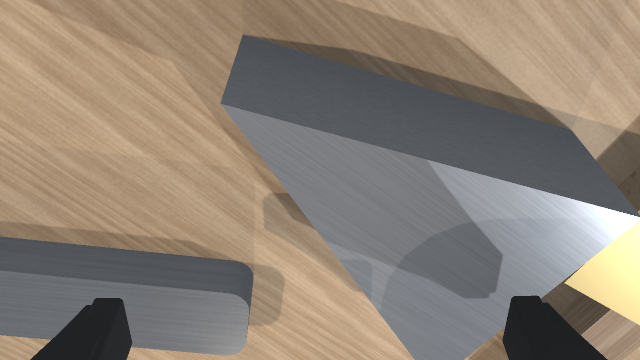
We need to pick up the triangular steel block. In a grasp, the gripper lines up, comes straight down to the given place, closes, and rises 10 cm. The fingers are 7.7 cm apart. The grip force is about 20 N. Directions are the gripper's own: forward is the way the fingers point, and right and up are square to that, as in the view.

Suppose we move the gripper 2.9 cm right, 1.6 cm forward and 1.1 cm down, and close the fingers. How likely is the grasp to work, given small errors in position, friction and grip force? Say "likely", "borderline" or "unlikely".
unlikely

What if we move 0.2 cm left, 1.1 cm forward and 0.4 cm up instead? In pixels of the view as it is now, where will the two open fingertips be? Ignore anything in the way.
(129, 270) and (486, 268)
